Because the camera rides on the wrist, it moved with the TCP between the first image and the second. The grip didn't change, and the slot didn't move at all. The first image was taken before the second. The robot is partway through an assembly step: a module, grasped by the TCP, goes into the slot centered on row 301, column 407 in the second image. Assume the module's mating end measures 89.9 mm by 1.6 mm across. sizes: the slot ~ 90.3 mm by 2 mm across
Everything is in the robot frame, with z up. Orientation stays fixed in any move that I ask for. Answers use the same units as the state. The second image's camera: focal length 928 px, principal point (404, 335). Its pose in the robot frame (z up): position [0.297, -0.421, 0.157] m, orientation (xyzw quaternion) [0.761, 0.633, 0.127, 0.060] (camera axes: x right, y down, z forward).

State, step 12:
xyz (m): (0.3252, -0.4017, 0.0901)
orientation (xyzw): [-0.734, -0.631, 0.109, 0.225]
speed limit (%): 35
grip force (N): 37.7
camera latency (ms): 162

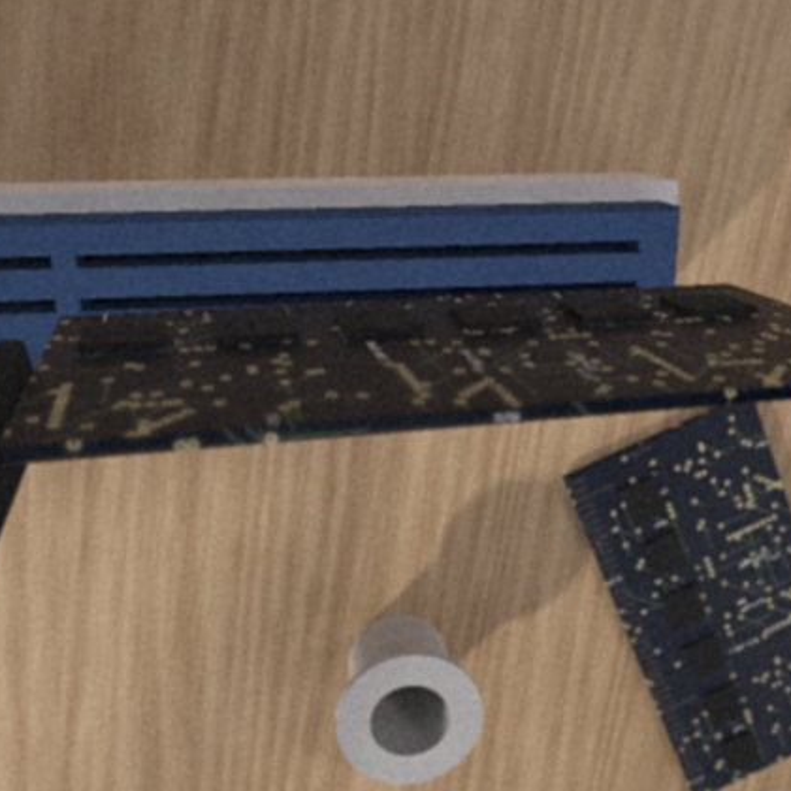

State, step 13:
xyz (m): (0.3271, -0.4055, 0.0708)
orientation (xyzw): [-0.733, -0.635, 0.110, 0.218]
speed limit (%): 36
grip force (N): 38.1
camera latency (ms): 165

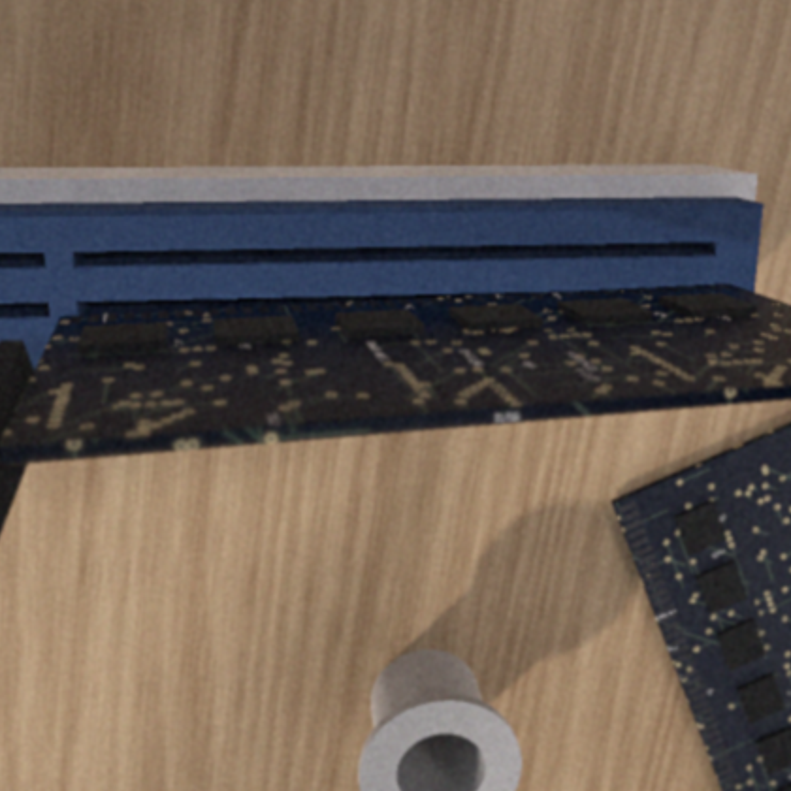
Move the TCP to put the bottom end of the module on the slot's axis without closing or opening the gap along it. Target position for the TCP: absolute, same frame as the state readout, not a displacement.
(0.3287, -0.4066, 0.0708)
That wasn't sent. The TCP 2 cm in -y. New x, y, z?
(0.3271, -0.4255, 0.0708)
